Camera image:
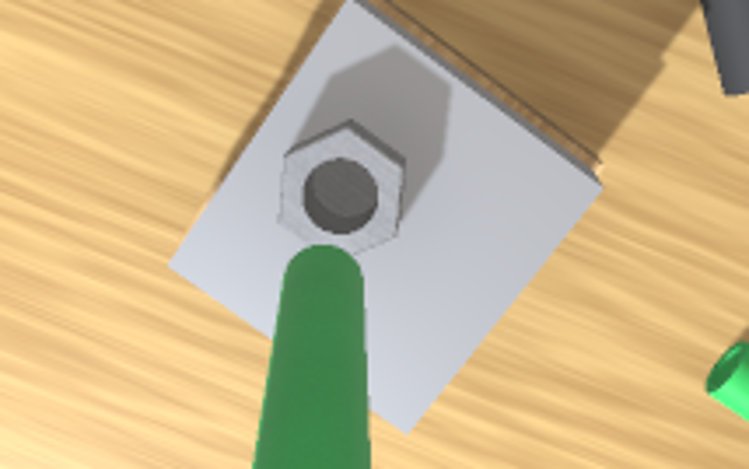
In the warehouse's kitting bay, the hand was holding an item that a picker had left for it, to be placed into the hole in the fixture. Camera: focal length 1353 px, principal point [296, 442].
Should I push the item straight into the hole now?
Not yet. Tilt the item's tail end 4° left and 2° up in the image, pivoting on its tip. Shift the item 0.8 mm right and 9.8 mm up in the image. Then slide it straight in.

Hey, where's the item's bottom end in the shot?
[323, 284]

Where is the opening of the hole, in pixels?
[340, 196]

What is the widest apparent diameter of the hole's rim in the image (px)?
77

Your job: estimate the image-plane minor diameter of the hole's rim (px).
76

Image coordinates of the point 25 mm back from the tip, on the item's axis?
[320, 333]

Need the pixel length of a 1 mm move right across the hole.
6.0

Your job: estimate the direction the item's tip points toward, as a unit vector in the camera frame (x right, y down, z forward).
[0.04, -0.38, 0.92]

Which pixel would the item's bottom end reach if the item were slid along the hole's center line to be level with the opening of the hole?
[335, 254]
